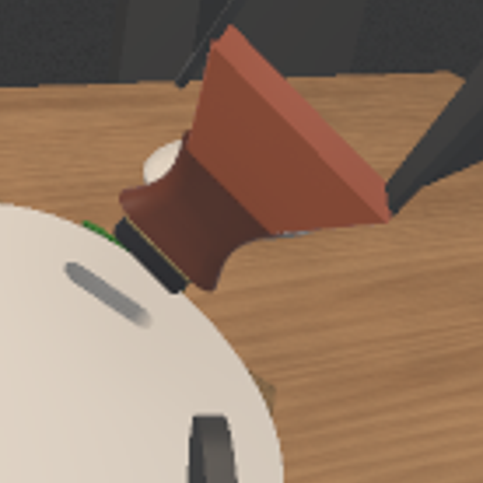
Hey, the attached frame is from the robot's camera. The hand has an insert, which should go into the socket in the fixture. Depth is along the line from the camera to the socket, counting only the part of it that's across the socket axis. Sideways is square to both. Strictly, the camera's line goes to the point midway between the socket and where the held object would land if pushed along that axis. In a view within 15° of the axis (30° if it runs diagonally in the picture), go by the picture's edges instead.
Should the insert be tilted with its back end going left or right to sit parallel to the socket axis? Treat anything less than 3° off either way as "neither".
left
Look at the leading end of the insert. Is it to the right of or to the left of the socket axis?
right
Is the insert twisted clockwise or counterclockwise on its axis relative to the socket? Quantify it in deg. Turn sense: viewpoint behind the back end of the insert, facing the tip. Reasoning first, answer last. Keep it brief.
Across its tip, its midline runs from (113, 230) to (175, 292)
Matched to the socket, that would run from (112, 231) to (176, 290)
So it's rolled about 5° clockwise
Answer: 5° clockwise
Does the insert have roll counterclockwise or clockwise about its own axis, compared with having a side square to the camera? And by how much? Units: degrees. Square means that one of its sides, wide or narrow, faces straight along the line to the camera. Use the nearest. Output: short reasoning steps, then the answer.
Across its tip, its midline runs from (113, 230) to (175, 292)
Square to the camera, that would run from (115, 228) to (173, 294)
So it's rolled about 8° counterclockwise
Answer: 8° counterclockwise
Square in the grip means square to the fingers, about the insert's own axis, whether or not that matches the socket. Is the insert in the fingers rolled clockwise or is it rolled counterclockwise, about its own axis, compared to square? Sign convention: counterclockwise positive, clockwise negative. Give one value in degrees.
-5
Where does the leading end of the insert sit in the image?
(144, 261)
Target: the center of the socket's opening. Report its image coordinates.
(108, 295)
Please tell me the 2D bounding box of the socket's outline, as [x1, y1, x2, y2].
[64, 262, 152, 328]
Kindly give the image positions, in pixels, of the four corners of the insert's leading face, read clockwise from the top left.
(116, 226), (177, 287), (173, 296), (110, 234)
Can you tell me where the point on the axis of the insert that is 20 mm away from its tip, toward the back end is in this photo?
(206, 206)
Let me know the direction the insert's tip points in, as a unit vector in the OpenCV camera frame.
[-0.65, 0.63, 0.43]
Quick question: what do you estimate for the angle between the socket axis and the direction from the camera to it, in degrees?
60
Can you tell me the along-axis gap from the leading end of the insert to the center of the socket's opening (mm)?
11.1
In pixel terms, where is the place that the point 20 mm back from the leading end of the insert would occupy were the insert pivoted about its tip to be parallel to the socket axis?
(195, 197)
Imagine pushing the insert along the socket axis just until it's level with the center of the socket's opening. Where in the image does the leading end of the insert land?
(118, 294)
